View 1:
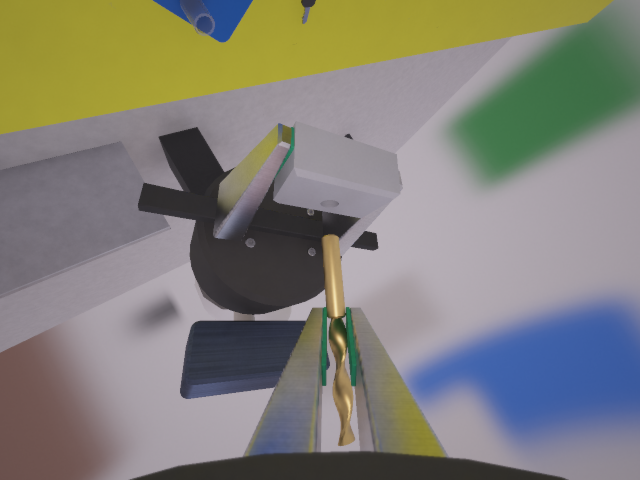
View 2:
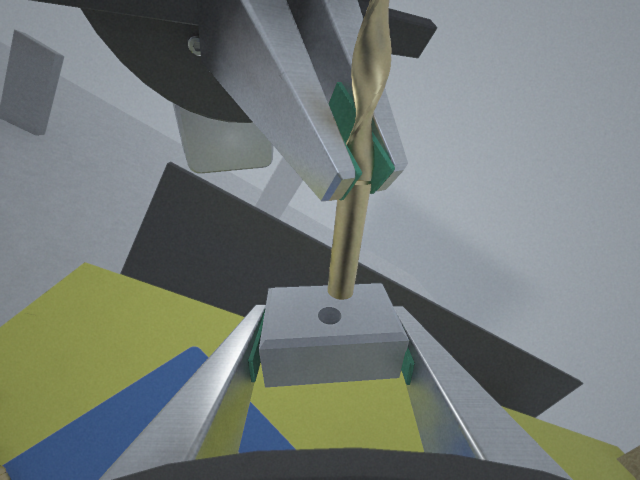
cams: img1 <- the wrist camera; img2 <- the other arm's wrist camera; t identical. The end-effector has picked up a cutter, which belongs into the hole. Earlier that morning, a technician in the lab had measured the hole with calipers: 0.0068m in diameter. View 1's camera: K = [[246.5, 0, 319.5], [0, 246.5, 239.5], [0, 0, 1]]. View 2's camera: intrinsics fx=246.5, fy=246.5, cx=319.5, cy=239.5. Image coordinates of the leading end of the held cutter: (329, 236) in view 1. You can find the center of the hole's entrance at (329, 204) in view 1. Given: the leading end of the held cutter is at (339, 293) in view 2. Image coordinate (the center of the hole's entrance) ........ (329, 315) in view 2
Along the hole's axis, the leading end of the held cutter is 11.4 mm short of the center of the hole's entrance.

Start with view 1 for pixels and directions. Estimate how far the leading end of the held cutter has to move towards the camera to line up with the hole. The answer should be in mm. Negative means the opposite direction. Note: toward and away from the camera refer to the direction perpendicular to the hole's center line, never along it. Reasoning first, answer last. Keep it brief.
View 1: leading end at (329, 236), hole at (329, 204)
View 2: leading end at (339, 293), hole at (329, 315)
Let g be the gap along the axis, d the offset away from view 1's camera, and s the offset to the right in view 1
s ≈ 0.0 mm
In view 1 it looks 12.1 mm out along the axis: 0.91 g + 0.41 d = 12.1
In view 2 it looks 5.6 mm out along the axis: 0.7 g - 0.58 d + 0.41 s = 5.6
Solving: g = 11.4 mm, d = 4.1 mm
Final answer: 4.1
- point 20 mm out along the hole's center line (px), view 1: (330, 256)
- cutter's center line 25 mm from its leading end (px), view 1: (335, 305)
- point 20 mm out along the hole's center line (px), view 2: (331, 257)
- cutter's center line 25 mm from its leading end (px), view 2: (352, 198)
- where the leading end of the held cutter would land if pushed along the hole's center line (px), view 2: (337, 325)
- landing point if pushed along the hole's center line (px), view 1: (329, 208)
